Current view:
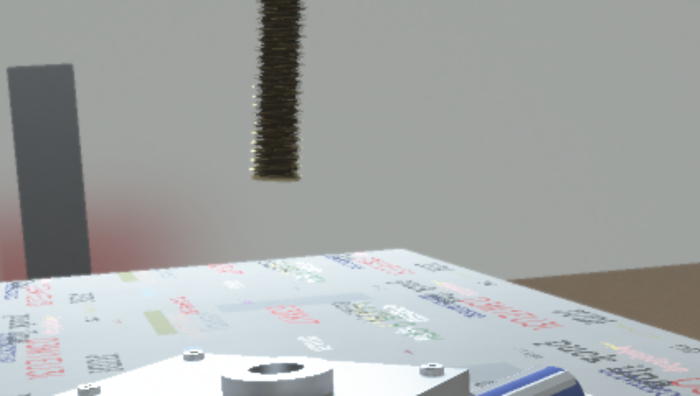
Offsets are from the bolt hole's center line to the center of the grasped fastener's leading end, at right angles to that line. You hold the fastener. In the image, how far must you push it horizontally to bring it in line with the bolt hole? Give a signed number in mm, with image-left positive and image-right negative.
+2 mm
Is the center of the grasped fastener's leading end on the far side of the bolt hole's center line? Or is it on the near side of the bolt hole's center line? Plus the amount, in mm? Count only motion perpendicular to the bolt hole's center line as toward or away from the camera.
6 mm to the far side
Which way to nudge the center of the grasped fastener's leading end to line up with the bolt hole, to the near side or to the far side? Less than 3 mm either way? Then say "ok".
near side
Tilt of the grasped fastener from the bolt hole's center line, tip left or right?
left
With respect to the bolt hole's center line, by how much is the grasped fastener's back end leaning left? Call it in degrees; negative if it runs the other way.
-6
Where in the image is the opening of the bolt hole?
(276, 368)
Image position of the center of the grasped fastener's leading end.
(275, 179)
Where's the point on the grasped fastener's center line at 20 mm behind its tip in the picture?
(279, 72)
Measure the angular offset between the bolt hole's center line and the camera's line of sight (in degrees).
79
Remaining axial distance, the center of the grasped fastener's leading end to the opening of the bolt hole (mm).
35 mm
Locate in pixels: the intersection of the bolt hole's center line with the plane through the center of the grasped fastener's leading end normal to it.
(264, 182)
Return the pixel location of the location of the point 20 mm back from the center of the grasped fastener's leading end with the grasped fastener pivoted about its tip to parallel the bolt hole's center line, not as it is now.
(268, 72)
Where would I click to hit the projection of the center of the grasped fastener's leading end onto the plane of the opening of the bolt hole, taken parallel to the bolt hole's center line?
(286, 361)
